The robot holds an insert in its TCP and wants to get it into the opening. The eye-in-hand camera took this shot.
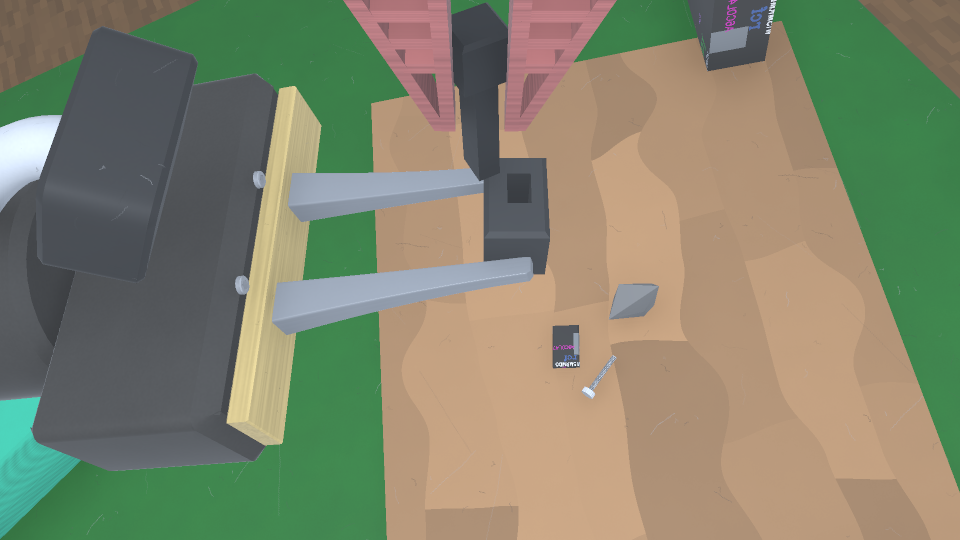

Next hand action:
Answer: Tilt the insert's back end 2° to the right and 6° nearer to the camera, pivoting on its tip. Turn it 27° clockwise, as seen from its back end. Move the insert 0.99 cm to the right and 0.61 cm nearer to the camera. Then push it straight in.

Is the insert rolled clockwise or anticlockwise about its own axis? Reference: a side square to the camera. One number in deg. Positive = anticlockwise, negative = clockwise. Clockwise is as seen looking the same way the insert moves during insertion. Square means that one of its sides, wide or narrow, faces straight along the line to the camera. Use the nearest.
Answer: 25

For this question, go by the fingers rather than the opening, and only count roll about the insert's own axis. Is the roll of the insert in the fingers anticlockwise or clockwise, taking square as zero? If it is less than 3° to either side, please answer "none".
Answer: Anticlockwise

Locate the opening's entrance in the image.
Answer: (519, 188)

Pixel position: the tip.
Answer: (481, 165)

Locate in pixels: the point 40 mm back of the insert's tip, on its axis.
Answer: (475, 42)

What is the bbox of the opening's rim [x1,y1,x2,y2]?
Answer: [506, 173, 531, 203]

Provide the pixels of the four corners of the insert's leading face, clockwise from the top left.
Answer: (463, 158), (483, 150), (499, 173), (479, 181)

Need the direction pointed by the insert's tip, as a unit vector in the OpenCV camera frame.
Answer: [0.03, 0.57, 0.82]

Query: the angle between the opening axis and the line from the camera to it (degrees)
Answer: 35°

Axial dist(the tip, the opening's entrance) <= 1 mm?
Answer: Yes

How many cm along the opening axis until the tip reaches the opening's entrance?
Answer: 0.07 cm

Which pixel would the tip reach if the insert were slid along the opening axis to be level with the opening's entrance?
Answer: (481, 167)

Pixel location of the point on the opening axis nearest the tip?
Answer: (519, 186)

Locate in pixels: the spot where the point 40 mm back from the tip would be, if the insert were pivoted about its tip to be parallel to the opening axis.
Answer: (482, 55)

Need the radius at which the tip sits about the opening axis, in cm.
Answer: 1.16 cm
